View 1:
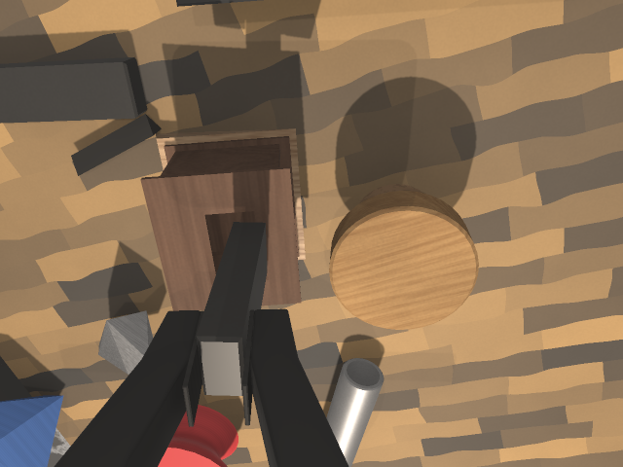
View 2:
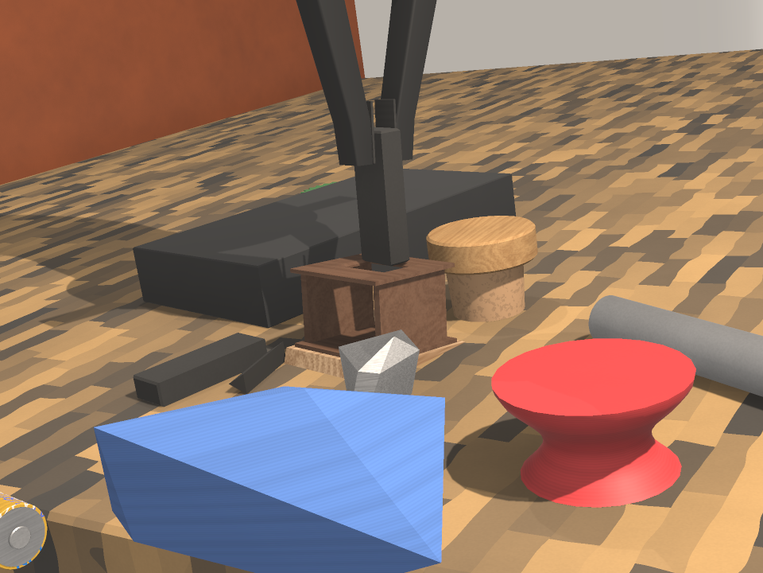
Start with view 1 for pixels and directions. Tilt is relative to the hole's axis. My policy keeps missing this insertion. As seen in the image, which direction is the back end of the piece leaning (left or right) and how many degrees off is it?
Left, 3.2 degrees
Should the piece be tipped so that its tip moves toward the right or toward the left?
Its tip should move toward the left.
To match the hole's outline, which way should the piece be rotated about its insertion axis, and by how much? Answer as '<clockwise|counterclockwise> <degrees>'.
counterclockwise 4.3
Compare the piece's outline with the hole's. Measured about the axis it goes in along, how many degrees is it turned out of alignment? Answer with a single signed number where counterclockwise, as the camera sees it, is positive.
-4.3 degrees
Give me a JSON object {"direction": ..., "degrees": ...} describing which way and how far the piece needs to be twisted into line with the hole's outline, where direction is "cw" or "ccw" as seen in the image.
{"direction": "ccw", "degrees": 4.3}
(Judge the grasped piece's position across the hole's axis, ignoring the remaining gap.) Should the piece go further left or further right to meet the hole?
left
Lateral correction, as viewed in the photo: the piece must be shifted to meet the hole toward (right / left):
Left
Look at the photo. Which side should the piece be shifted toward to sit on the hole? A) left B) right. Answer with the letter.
A
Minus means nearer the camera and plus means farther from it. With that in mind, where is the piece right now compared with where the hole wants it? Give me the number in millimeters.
-1.6 mm
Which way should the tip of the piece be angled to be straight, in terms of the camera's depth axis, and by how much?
Away from the camera, 1.9°
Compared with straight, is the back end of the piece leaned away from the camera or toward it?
Away from the camera
